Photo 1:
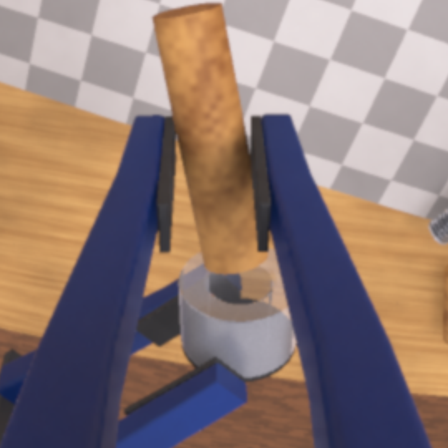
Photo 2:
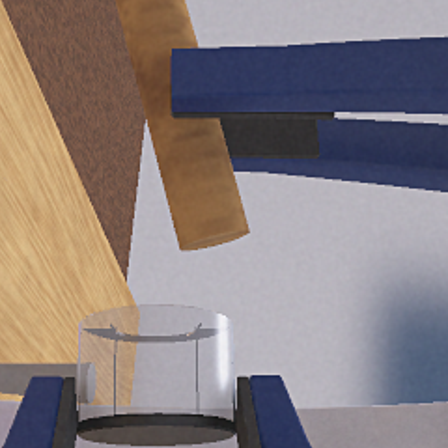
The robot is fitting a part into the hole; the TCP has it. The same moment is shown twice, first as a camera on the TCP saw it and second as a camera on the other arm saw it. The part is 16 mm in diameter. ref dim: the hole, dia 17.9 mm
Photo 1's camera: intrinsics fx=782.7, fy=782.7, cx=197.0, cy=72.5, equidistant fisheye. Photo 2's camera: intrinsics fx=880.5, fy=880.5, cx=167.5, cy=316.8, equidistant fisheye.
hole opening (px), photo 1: [240, 279]
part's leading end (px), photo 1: [236, 258]
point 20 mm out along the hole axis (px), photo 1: [241, 222]
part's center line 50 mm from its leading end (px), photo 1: [197, 61]
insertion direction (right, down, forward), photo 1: [0.02, 0.89, 0.45]
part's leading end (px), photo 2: [214, 240]
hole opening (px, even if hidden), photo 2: [155, 325]
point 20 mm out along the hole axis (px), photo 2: [155, 238]
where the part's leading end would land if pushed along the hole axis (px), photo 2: [216, 322]
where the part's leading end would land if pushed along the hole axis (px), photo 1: [235, 313]

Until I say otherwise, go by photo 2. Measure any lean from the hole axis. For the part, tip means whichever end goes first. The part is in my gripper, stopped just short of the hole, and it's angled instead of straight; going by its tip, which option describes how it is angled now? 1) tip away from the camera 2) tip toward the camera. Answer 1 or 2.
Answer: 1

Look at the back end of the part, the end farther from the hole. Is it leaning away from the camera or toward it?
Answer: Toward it

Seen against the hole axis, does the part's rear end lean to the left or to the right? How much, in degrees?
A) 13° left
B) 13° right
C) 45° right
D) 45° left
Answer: A

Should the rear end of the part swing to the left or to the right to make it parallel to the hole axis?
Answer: right

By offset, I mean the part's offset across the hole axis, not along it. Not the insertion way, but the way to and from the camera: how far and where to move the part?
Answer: 1.2 mm farther from the camera

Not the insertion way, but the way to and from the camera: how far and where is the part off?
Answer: 1.2 mm too close to the camera

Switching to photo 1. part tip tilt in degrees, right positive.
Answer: 11

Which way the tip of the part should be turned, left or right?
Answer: It should be turned to the left.
